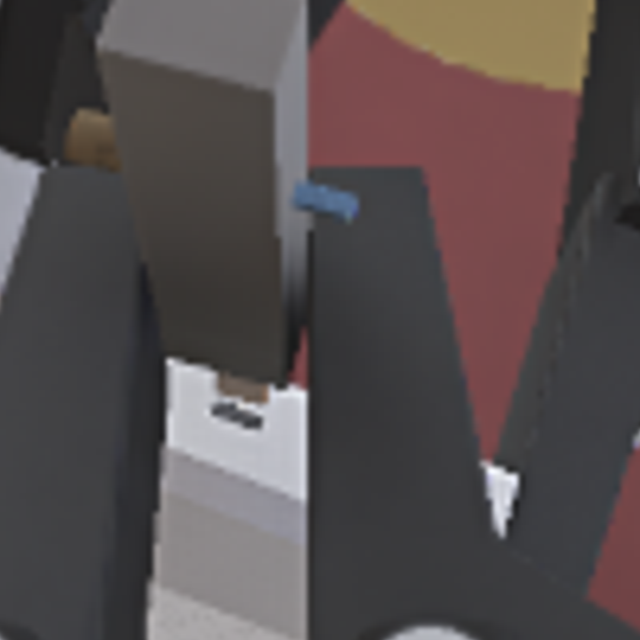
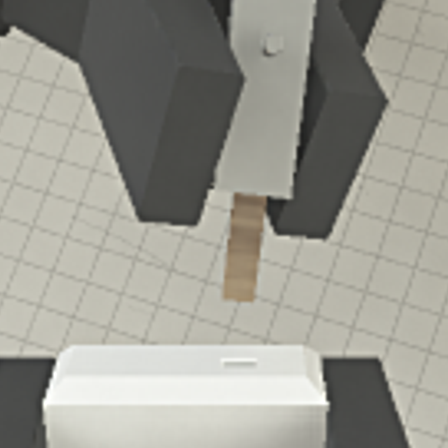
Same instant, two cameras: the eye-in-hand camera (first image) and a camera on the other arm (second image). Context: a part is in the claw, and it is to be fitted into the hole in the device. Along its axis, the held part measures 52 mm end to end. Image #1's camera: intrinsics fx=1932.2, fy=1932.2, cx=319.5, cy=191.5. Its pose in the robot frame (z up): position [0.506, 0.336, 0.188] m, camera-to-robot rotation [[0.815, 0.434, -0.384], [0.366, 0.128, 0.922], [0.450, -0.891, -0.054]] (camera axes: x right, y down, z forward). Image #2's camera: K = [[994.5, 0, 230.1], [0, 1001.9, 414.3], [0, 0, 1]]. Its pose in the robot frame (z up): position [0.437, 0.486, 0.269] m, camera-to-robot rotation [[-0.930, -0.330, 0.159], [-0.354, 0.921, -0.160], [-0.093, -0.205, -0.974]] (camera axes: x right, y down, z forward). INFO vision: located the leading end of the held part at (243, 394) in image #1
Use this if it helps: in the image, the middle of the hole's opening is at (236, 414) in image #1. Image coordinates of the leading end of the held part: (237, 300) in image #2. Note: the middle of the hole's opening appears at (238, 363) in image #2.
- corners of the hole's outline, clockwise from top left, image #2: (221, 360), (255, 360), (256, 366), (221, 366)
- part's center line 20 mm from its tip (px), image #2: (260, 108)
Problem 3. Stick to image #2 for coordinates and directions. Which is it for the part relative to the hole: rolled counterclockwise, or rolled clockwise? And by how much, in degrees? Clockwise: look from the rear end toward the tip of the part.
Unclear from this view: somewhere between 3.0° clockwise and 33.0° counterclockwise. I'd look again from closer, or from another side.
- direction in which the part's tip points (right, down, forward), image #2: [-0.12, 0.97, 0.23]
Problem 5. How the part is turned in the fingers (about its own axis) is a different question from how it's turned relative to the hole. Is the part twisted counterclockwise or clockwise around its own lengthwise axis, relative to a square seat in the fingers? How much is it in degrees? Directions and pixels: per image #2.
Can't tell exactly from this view: probably between 47.0° clockwise and 12.0° clockwise. I'd look again from closer, or from another side.
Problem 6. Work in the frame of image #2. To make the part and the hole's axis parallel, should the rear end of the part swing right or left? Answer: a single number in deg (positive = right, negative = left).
-6.5
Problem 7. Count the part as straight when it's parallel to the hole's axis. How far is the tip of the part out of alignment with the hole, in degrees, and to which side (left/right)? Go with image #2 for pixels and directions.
6.5 degrees, left
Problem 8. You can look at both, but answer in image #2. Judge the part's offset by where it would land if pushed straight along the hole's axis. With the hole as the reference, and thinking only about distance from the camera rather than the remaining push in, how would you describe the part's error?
Further from the camera than the target
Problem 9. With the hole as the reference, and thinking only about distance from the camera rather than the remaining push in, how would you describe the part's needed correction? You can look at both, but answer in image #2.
Closer to the camera
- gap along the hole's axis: 6.4 mm
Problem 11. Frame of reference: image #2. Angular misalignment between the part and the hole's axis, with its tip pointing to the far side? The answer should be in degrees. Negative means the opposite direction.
-16.9
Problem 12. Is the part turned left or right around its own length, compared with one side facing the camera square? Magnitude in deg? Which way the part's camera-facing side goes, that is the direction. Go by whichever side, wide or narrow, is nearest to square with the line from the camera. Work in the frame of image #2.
Unclear from this view: probably between 4.0° left and 44.0° right. A closer look or another angle would help.
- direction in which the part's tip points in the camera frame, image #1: [0.00, 0.41, 0.91]
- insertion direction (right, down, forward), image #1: [-0.21, 0.60, 0.77]
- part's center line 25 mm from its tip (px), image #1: (227, 255)
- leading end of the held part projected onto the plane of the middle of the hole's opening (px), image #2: (237, 353)
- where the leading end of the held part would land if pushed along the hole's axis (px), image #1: (227, 441)
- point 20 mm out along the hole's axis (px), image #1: (291, 253)
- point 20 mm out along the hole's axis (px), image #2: (239, 183)
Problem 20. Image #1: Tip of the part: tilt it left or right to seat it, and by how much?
Left by 7.6°
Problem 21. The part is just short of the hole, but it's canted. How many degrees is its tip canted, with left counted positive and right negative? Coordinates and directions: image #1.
-7.6°
